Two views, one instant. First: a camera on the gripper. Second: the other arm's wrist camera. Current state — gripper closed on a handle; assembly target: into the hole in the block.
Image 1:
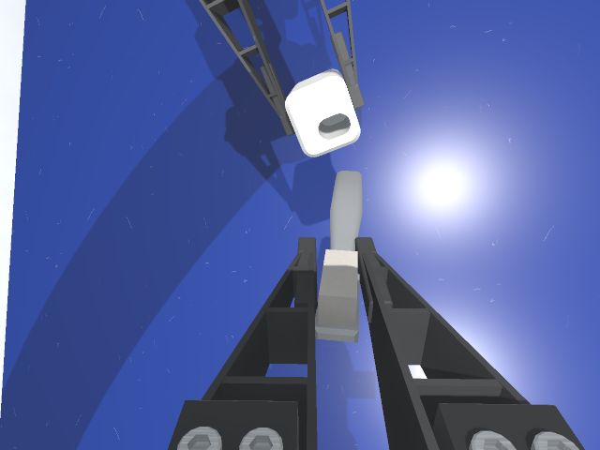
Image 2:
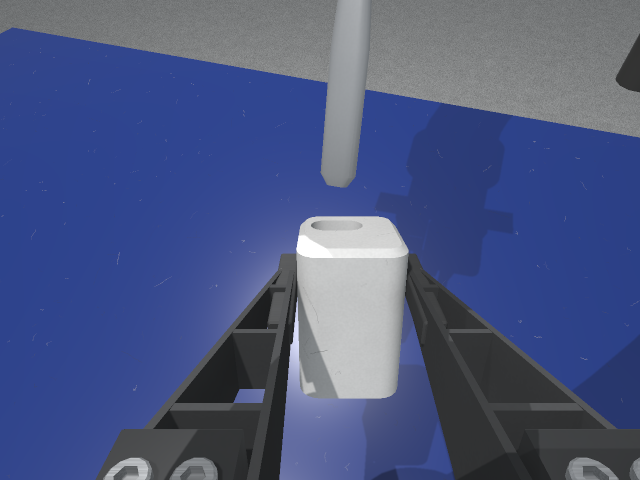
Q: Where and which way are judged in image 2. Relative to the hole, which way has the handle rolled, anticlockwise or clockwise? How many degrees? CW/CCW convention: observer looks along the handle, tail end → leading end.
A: Clockwise, 22°
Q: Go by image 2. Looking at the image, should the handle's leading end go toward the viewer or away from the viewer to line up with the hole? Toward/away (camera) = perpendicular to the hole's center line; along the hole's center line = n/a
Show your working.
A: Leading end at (336, 185), hole at (336, 225)
Gap along the axis ≈ 7.7 mm
Pushed straight in, it lands at (336, 205)
Its miss has a component of 19.4 px away from the viewer
Scale that way ≈ 0.8 px/mm
Offset = 19.4 / 0.8 = 24.2 mm
Answer: Toward
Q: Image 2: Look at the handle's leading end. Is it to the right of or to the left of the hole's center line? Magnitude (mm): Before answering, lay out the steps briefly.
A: Leading end at (336, 185), hole at (336, 225)
Gap along the axis ≈ 7.7 mm
Pushed straight in, it lands at (336, 205)
Its miss has a component of 0.3 px to the left
Scale that way ≈ 2.86 px/mm
Offset = 0.3 / 2.86 = 0.1 mm
Answer: Left, 0.1 mm
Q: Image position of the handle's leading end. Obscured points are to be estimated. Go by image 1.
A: (349, 175)
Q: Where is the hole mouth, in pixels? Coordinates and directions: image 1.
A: (334, 126)
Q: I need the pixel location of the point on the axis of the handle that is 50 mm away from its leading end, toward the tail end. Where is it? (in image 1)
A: (345, 217)
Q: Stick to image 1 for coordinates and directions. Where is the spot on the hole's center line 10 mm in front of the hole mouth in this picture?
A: (334, 131)
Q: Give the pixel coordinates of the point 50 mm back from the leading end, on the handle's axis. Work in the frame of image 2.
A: (351, 33)
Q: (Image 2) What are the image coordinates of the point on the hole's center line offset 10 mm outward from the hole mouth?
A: (337, 194)
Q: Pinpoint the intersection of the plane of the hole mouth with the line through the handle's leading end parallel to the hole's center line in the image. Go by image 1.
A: (348, 170)
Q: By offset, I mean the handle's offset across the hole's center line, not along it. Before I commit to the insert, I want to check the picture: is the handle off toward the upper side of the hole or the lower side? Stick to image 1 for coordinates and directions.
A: It's off toward the lower side in the picture.
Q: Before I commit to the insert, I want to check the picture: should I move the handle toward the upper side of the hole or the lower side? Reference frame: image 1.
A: Move it toward the upper side in the picture.
